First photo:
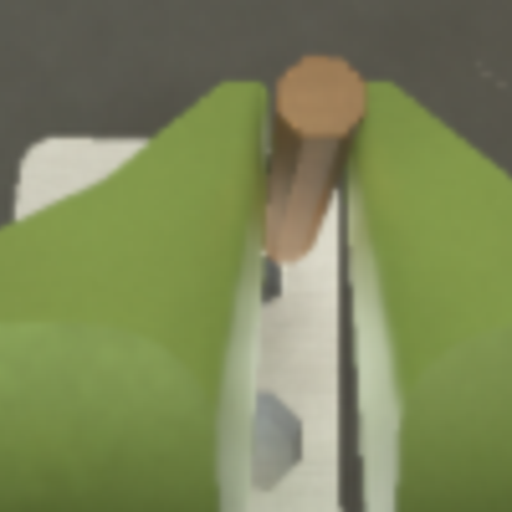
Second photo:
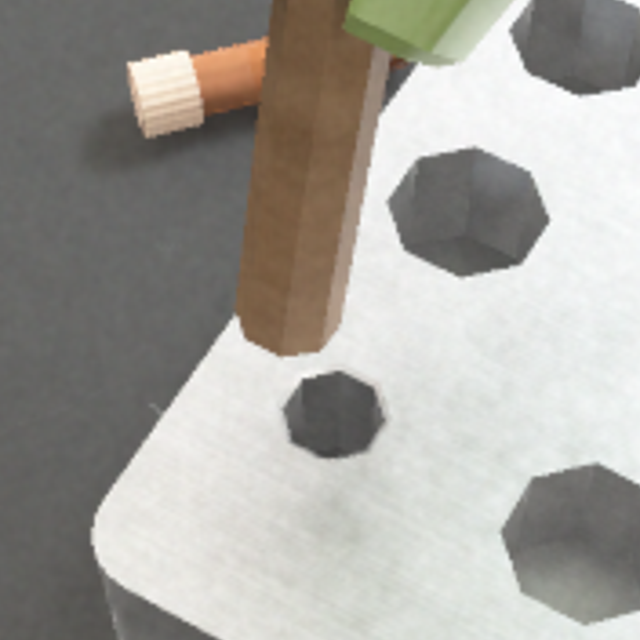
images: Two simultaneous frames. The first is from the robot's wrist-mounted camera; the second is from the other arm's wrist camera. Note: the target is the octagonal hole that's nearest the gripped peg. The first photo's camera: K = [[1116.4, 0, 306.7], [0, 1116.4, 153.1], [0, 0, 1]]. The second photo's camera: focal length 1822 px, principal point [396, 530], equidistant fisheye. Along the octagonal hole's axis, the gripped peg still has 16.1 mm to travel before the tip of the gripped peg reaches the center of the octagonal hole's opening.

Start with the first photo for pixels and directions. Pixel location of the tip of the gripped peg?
[286, 236]
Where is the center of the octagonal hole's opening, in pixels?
[257, 278]
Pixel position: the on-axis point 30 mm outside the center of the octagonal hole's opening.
[266, 209]
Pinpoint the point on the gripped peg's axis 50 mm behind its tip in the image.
[308, 153]
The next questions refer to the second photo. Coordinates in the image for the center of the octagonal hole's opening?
[333, 411]
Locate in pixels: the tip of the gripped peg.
[287, 319]
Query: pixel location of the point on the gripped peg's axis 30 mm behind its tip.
[324, 74]
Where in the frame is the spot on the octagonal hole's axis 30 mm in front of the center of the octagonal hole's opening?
[336, 239]
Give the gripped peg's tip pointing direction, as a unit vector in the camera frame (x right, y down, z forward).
[-0.14, 0.57, 0.81]
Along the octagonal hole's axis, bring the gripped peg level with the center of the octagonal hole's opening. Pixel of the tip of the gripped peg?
[289, 405]
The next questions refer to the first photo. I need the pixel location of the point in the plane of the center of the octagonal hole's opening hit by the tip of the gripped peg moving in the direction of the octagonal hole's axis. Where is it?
[280, 271]
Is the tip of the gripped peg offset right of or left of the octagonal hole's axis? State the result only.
Right
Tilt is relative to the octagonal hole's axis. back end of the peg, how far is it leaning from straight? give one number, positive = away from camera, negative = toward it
-11°
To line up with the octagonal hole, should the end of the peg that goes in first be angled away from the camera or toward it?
toward
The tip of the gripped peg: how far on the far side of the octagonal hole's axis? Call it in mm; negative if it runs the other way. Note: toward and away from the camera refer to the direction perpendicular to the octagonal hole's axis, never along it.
+2.1
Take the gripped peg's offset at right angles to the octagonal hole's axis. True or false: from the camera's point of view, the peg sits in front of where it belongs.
False
